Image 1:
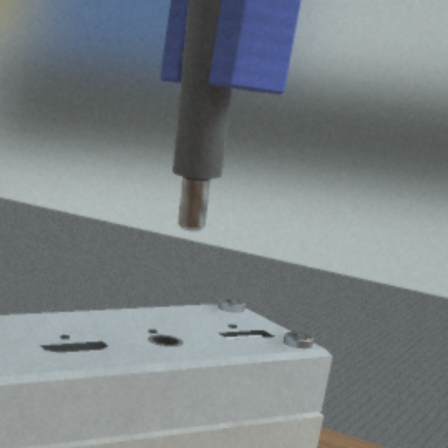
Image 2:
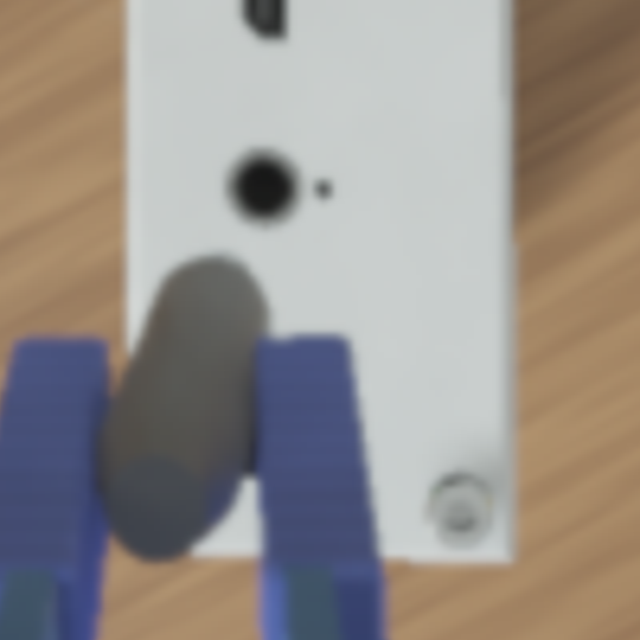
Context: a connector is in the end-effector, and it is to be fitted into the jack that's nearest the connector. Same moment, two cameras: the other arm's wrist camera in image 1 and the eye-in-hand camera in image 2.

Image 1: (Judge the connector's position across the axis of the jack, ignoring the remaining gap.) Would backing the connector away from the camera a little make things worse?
No
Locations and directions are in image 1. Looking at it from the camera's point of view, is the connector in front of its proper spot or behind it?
front
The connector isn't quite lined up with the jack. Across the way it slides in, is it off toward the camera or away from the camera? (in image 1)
toward
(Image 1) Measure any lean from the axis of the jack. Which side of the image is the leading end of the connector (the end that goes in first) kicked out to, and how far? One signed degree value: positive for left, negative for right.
-2°
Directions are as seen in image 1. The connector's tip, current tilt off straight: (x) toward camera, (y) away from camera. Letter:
y
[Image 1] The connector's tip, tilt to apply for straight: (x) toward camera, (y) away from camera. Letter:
x
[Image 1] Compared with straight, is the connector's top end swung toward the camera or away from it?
The top end is swung toward the camera.
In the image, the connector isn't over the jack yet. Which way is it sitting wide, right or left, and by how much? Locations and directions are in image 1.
Right, 2.2 mm
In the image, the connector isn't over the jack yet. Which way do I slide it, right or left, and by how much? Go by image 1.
Left, 2.2 mm
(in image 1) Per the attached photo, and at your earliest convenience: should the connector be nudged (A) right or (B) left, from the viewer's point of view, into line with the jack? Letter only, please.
B
